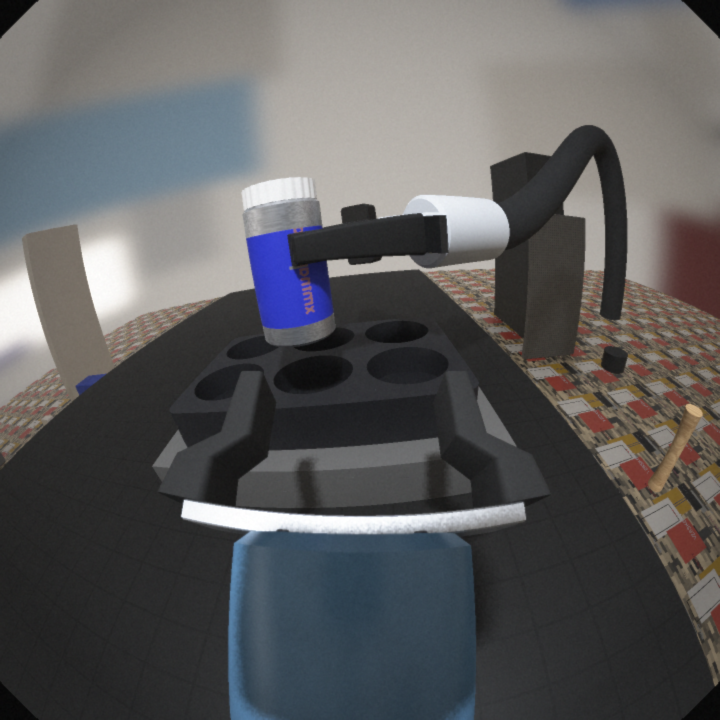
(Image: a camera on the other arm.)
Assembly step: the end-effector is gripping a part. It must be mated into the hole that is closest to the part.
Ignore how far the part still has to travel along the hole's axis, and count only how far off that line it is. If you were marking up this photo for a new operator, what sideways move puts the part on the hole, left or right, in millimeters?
Right, 3.0 mm
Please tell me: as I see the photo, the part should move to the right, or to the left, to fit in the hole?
To the right
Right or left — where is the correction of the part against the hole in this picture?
Right
